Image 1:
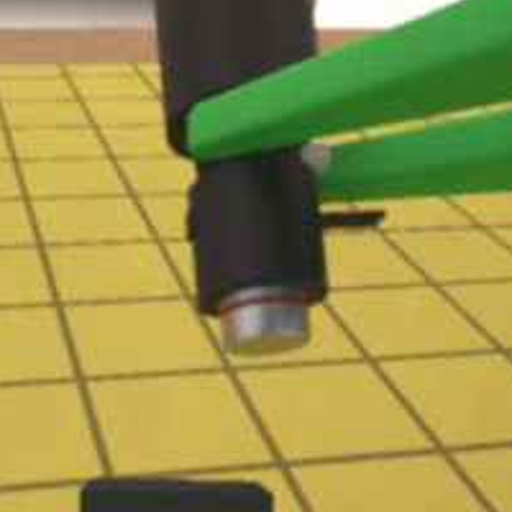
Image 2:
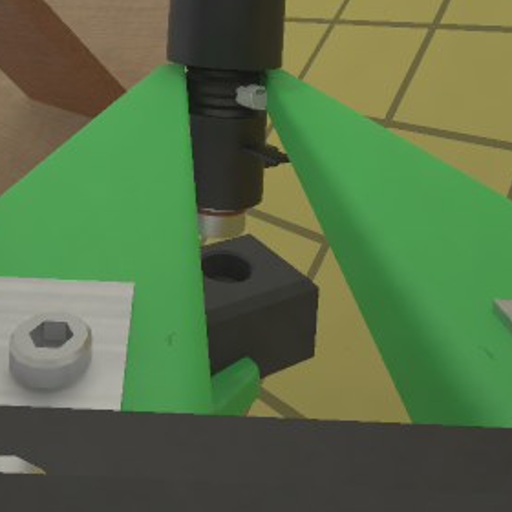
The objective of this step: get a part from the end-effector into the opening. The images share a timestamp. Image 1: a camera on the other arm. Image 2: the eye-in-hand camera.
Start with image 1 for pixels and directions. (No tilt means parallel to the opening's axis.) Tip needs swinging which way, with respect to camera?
Away from the camera.
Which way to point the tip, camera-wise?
Away from the camera.
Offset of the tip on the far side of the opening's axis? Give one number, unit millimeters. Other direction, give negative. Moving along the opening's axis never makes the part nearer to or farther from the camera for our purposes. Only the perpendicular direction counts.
-12
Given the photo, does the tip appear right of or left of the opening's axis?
right
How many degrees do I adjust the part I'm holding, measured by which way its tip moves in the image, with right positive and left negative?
-6°
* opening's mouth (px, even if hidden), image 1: (157, 484)
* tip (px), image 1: (267, 345)
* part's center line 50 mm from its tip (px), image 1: (234, 28)
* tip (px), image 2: (214, 226)
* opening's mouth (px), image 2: (225, 265)
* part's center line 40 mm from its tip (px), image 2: (225, 30)
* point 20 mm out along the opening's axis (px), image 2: (230, 184)
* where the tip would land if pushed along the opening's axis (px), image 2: (209, 316)
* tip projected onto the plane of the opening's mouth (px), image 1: (266, 482)
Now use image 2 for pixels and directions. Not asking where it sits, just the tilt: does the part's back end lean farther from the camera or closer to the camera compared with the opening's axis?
farther
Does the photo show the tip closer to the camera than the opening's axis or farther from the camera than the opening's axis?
closer
